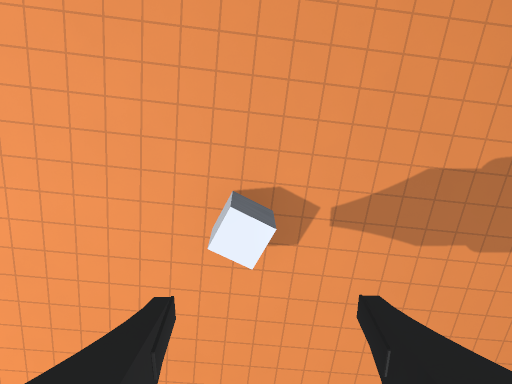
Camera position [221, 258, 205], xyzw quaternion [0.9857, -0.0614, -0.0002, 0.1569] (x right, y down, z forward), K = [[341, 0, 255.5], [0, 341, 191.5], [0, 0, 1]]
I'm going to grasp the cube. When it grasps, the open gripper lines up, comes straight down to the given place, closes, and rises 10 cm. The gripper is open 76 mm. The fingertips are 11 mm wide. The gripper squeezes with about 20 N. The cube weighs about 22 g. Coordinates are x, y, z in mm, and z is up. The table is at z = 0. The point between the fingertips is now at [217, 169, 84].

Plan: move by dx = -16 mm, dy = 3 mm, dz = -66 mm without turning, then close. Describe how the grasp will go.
It's held firmly, and lifts cleanly.

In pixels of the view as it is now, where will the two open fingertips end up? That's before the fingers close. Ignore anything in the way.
[170, 236] and [297, 236]

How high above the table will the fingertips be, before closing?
19 mm

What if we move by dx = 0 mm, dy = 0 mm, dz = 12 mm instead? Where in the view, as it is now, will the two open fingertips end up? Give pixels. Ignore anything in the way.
[168, 327] and [366, 325]

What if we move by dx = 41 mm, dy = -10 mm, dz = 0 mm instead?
[276, 315] and [454, 314]

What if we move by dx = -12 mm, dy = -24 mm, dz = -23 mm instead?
[170, 320] and [321, 319]

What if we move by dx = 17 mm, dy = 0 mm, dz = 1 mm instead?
[214, 304] and [398, 302]

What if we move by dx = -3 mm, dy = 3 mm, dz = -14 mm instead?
[174, 283] and [342, 282]
